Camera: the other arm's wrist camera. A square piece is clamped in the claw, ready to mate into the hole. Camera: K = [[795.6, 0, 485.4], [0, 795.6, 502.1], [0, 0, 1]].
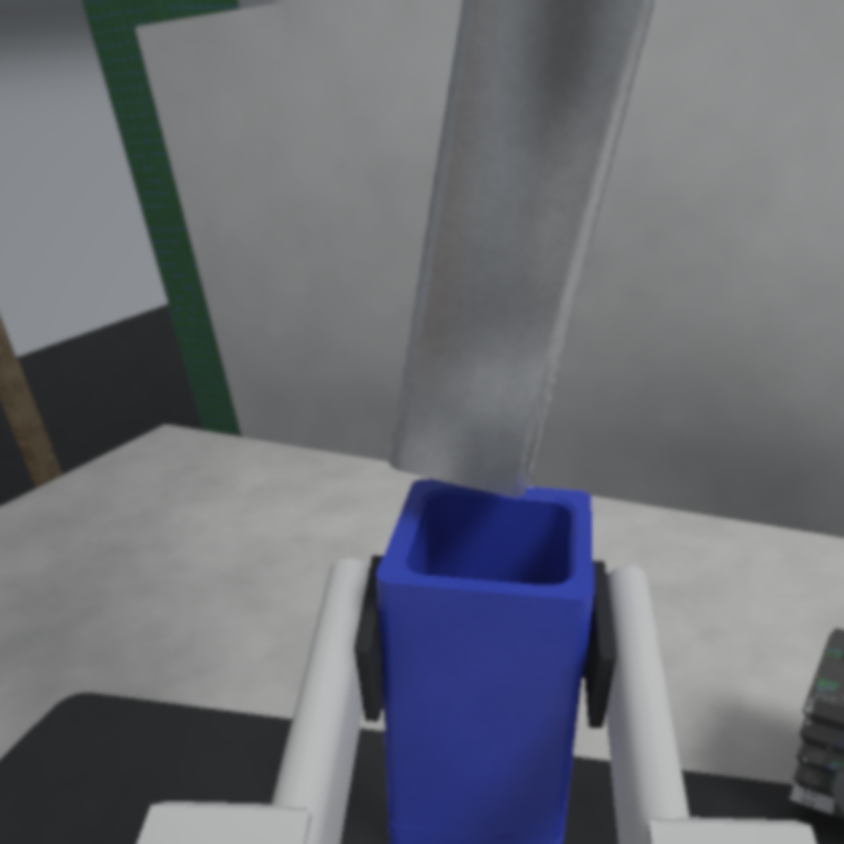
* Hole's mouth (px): (493, 532)
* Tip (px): (464, 452)
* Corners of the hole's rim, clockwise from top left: (429, 488), (572, 499), (570, 584), (401, 570)
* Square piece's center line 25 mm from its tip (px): (502, 274)
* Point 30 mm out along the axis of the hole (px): (502, 311)
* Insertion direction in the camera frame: [-0.03, 0.86, 0.51]
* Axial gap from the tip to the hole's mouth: 7.5 mm
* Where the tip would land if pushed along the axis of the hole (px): (463, 499)
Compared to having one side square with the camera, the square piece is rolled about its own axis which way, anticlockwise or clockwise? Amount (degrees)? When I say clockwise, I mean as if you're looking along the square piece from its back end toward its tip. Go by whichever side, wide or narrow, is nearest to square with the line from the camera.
2° clockwise
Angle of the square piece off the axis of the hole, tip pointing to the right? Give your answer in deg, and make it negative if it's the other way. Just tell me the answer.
-10
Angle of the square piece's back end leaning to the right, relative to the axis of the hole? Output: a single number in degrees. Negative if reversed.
10
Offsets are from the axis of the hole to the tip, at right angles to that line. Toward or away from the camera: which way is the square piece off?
Away from the camera
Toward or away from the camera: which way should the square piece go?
Toward the camera
